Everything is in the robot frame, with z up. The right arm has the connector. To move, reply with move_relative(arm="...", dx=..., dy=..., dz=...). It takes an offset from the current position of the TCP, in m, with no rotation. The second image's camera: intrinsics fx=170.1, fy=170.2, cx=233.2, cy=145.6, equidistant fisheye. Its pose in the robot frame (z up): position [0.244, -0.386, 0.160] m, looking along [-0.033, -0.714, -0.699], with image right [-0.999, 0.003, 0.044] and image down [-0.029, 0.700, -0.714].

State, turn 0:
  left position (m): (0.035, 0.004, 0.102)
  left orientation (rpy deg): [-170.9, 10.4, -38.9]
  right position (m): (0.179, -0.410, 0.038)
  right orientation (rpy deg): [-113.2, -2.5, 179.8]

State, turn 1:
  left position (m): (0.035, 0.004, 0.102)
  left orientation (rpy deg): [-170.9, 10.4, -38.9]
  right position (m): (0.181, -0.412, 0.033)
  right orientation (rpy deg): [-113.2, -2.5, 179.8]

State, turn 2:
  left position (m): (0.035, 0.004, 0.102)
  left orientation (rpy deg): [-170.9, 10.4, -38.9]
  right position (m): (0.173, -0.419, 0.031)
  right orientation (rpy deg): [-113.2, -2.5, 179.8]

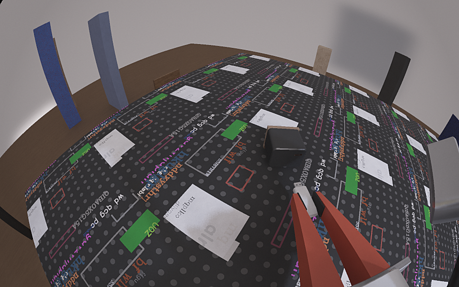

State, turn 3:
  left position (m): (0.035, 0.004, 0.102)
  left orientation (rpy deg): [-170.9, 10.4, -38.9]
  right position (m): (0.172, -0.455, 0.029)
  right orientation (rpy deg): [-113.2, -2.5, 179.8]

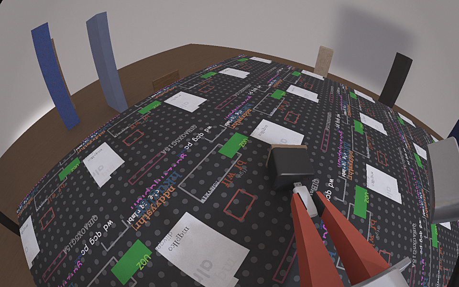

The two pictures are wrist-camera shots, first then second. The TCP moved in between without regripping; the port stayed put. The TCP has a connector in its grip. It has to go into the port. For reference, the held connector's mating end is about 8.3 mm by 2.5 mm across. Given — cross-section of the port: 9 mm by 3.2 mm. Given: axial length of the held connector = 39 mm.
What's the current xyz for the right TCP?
(0.172, -0.455, 0.029)
